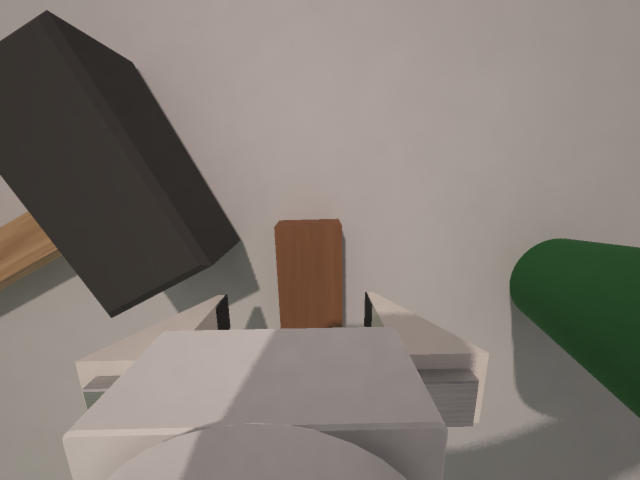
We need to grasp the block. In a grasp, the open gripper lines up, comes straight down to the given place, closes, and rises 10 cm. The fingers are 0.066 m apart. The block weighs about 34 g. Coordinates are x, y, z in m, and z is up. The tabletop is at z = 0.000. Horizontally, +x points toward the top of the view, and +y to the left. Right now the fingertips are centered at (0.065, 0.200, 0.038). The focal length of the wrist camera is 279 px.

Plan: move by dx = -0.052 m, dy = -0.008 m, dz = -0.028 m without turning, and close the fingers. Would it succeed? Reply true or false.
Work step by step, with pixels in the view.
Open fingertips: (261, 365) and (366, 363)
Their height above the table: 0.010 m
Way in: clear.
Between the pads: nothing. They close 0.008 m to the side of it.
Answer: false
